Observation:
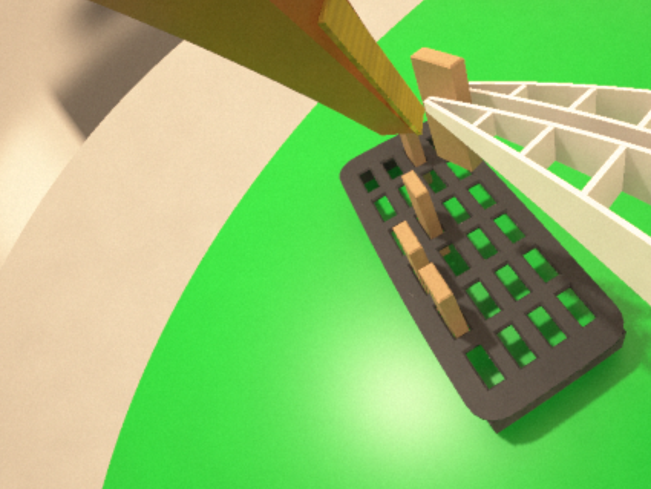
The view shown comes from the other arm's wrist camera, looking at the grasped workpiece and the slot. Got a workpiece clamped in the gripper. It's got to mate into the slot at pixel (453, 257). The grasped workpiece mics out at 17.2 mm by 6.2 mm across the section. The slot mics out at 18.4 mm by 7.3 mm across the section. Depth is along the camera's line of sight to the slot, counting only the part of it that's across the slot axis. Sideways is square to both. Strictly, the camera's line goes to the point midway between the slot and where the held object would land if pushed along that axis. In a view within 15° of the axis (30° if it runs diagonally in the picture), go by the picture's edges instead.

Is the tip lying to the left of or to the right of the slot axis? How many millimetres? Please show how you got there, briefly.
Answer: Tip at [459, 159], slot at [453, 257]
Gap along the axis ≈ 50.1 mm
Pushed straight in, it lands at [480, 240]
Its miss has a component of 31.3 px right
Scale that way ≈ 2.19 px/mm
Offset = 31.3 / 2.19 = 14.3 mm
=> Right, 14.3 mm
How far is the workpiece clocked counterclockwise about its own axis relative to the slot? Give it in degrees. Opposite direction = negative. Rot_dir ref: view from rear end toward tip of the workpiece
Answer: 22
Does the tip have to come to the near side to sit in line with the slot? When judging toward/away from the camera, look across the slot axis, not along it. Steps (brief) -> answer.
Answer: Tip at [459, 159], slot at [453, 257]
Gap along the axis ≈ 50.1 mm
Pushed straight in, it lands at [480, 240]
Its miss has a component of 8.5 px to the far side
Scale that way ≈ 1.72 px/mm
Offset = 8.5 / 1.72 = 4.9 mm
=> Yes
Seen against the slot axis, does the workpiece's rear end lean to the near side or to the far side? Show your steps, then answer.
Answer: If it were straight, the workpiece would be seen about 49° from end-on
It's seen about 46° from end-on
Its rear end leans 49 - 46 = 3° to the near side, so its tip points to the far side
=> Near side
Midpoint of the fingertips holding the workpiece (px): [438, 96]
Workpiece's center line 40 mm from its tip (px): [439, 72]
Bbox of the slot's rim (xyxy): [437, 241, 470, 275]
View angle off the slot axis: 38°
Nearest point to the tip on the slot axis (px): [425, 179]
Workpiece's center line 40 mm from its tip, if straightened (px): [438, 68]
